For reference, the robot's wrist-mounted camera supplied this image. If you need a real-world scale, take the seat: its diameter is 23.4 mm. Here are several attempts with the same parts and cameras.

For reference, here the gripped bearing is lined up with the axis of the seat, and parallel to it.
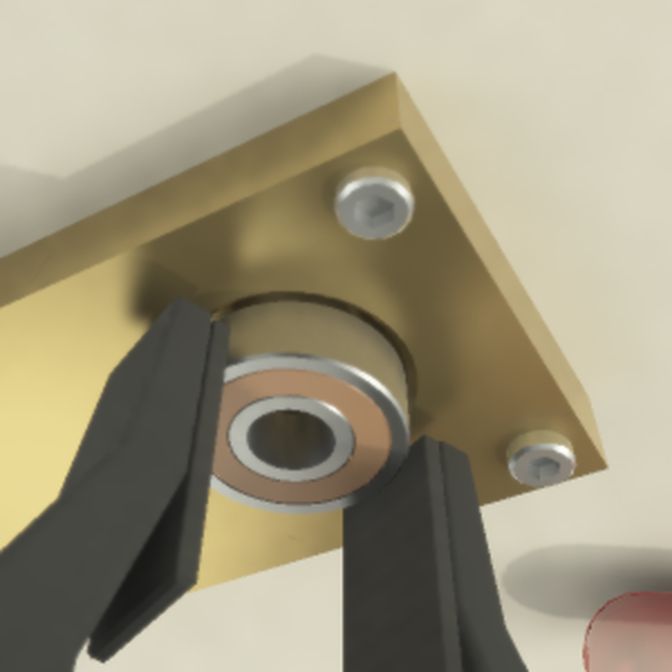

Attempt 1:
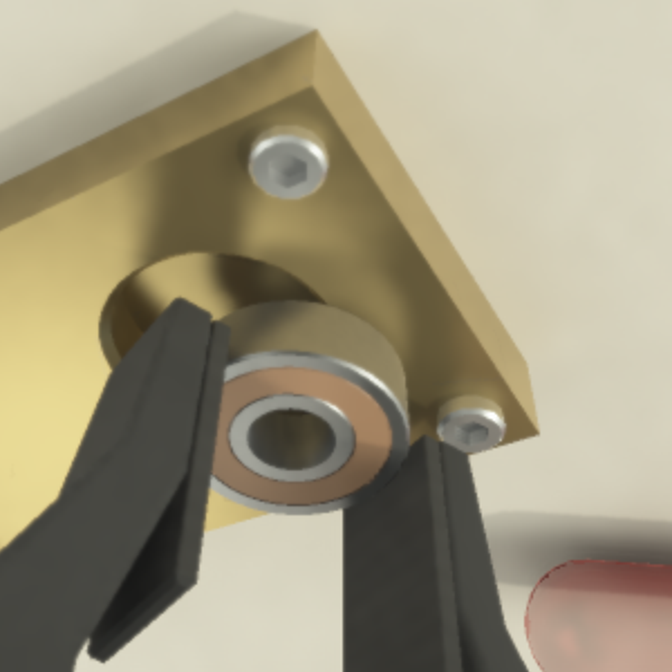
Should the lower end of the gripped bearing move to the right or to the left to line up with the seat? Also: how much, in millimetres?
Left, 8.0 mm
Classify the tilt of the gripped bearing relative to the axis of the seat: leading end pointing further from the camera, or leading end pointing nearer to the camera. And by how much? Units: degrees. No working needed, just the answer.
Further, 3°
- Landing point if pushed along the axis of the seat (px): (293, 378)
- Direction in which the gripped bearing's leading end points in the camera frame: [0.07, -0.52, 0.85]

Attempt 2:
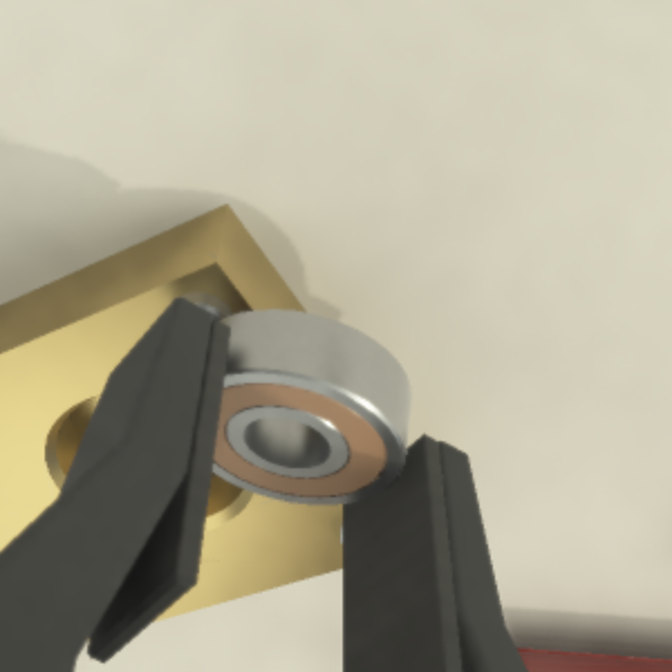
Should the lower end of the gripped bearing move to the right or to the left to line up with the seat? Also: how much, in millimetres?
Left, 14.9 mm
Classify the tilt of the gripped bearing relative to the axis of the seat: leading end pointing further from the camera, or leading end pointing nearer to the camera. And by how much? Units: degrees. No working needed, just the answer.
Nearer, 10°
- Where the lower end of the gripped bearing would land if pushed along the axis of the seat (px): (301, 356)
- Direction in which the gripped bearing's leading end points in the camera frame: [0.22, -0.65, 0.73]

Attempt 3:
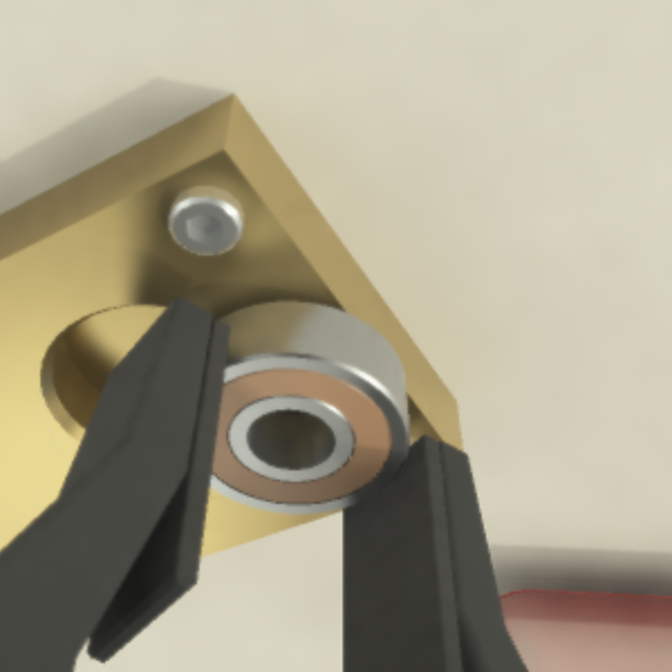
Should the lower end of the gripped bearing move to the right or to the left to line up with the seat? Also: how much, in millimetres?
Left, 14.3 mm
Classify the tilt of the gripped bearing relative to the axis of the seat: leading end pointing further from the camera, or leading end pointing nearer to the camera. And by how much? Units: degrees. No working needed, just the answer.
0°
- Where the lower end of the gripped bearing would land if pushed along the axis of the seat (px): (294, 376)
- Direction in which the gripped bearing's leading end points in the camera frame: [0.08, -0.54, 0.84]

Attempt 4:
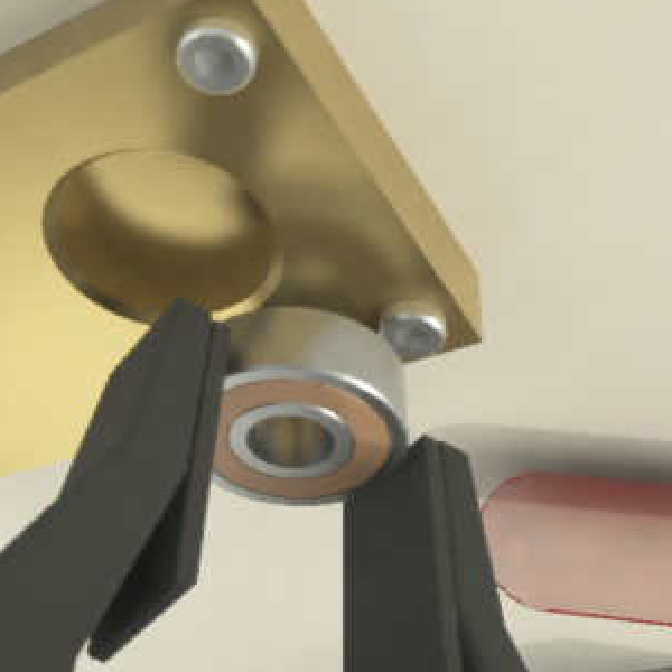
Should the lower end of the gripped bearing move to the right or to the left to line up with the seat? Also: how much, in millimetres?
Left, 16.2 mm
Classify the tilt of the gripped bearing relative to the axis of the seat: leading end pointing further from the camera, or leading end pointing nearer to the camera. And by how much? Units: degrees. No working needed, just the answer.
0°
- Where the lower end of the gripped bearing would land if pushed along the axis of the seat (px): (299, 334)
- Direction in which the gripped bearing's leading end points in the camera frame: [0.09, -0.62, 0.78]
